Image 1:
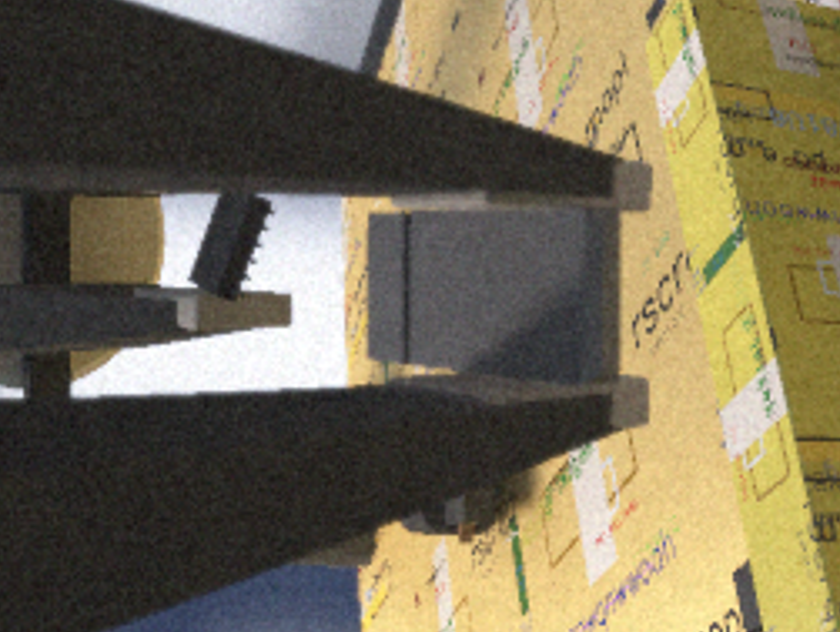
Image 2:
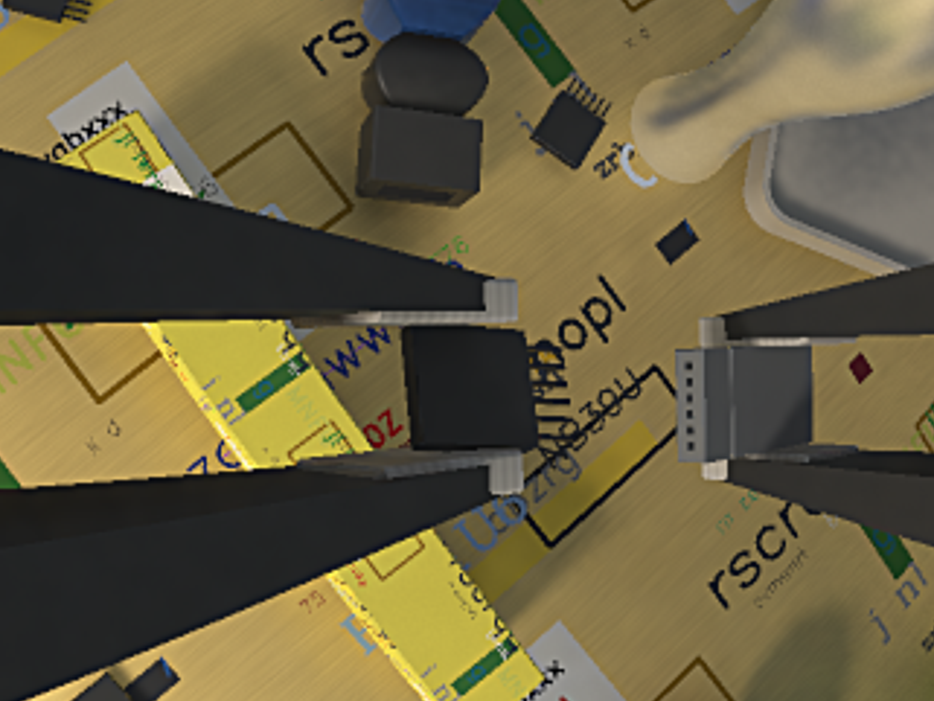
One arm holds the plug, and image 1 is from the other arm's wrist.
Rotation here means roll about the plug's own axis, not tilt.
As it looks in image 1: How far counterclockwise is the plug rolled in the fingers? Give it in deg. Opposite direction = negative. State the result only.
-19
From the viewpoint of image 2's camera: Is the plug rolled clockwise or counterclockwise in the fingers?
Counterclockwise
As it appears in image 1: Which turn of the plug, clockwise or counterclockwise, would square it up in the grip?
Counterclockwise
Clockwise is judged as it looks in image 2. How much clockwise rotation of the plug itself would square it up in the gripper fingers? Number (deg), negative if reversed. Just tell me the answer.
19
